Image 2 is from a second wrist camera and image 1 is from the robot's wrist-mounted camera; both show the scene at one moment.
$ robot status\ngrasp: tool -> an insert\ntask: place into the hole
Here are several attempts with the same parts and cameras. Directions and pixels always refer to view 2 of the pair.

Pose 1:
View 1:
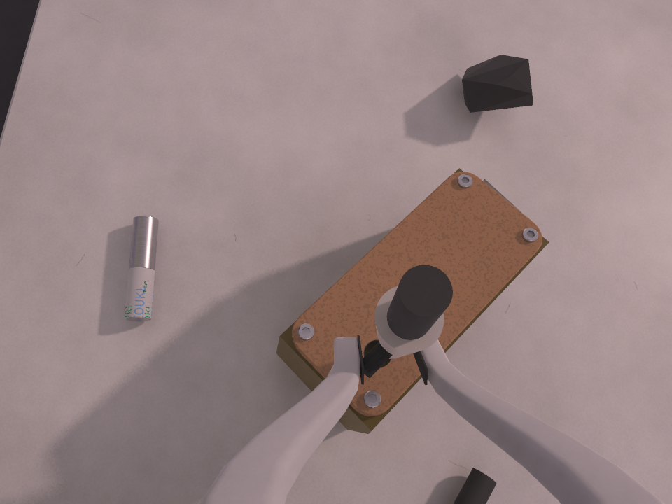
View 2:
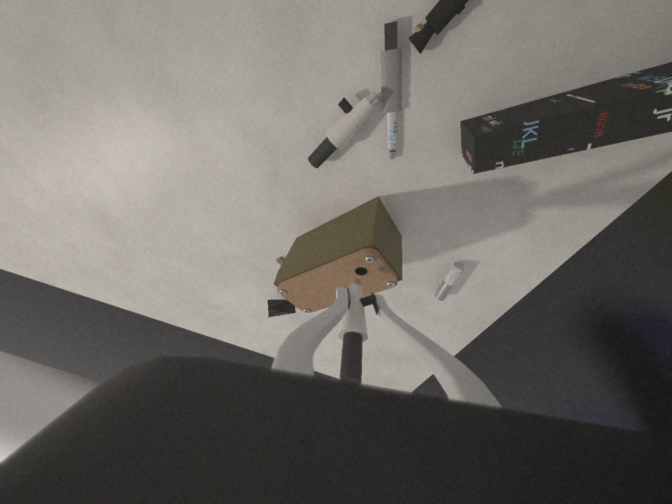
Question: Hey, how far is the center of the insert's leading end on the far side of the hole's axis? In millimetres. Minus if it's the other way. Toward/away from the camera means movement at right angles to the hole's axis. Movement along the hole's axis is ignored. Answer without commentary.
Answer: -0.6
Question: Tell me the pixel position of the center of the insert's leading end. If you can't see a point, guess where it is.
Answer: [355, 282]
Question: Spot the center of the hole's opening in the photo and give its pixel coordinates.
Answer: [361, 271]
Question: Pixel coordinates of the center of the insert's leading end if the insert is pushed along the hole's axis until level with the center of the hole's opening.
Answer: [356, 270]

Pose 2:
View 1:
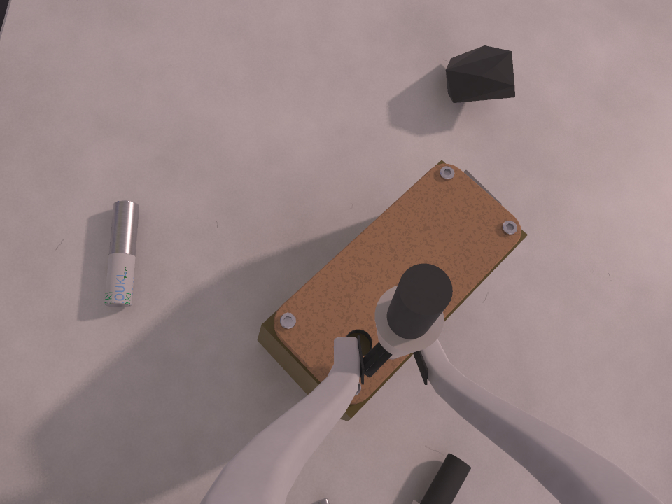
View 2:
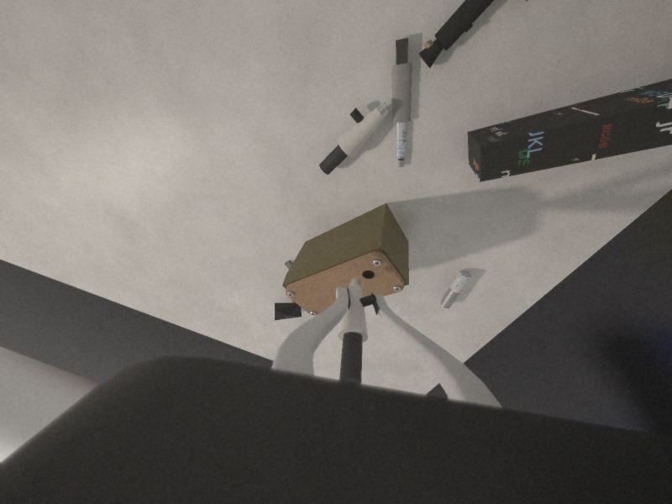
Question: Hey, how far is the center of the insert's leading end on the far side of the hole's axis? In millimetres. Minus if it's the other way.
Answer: -5.0
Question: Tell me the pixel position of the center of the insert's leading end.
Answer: [355, 282]
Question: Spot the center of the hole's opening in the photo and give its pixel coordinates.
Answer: [368, 274]
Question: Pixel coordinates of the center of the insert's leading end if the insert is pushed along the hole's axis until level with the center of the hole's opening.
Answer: [357, 268]

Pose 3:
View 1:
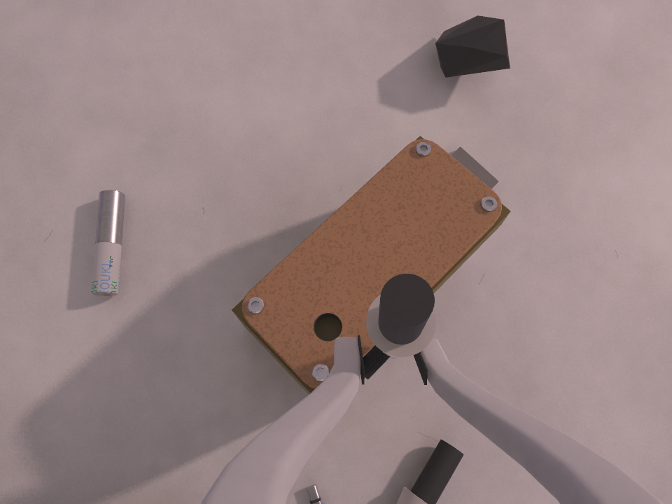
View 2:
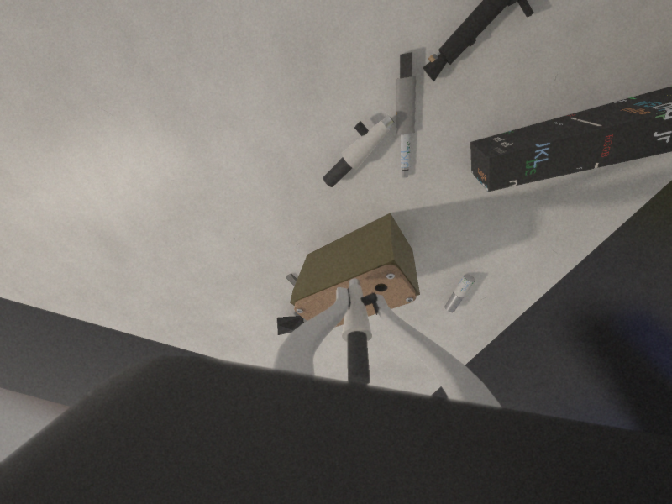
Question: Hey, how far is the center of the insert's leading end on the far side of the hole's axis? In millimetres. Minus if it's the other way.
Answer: -12.1
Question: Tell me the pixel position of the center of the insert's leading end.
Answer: [354, 282]
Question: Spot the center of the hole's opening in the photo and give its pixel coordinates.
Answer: [381, 287]
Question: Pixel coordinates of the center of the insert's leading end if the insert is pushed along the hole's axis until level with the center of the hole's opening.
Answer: [354, 276]

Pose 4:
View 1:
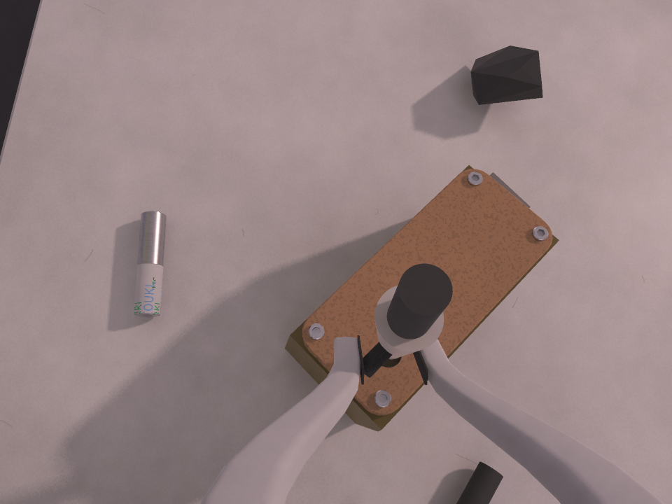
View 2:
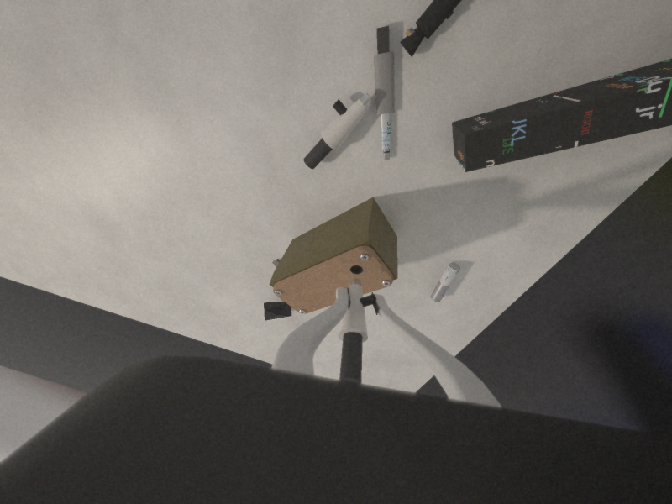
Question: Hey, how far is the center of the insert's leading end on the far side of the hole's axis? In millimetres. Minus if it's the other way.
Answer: 0.0
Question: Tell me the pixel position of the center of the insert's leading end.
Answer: [355, 282]
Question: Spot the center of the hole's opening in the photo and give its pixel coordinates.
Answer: [356, 269]
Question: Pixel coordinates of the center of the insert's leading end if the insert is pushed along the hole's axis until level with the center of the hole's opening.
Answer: [356, 269]

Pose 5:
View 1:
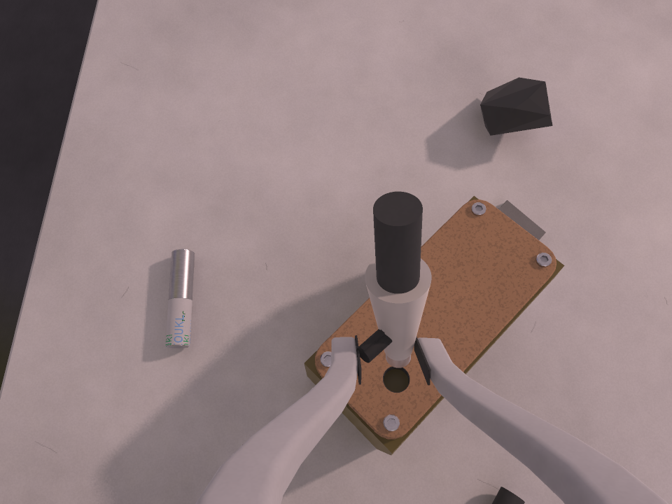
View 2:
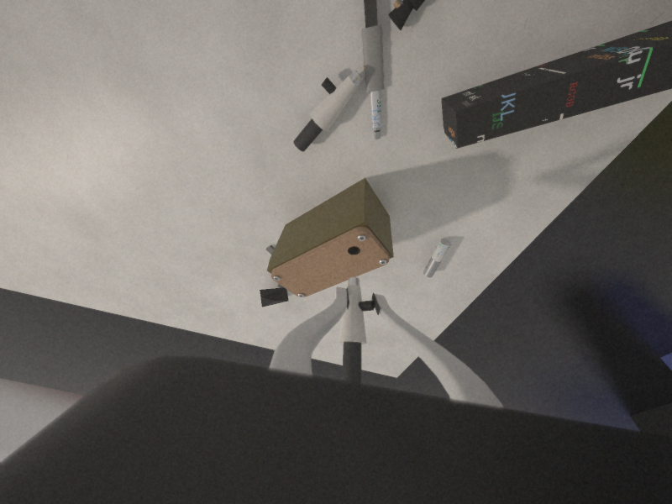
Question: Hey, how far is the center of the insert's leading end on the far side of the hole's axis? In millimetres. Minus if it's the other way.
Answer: 2.3
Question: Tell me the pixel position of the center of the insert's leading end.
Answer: [354, 279]
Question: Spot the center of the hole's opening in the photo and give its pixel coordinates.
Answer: [354, 250]
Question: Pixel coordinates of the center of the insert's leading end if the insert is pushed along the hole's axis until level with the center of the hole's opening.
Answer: [353, 253]
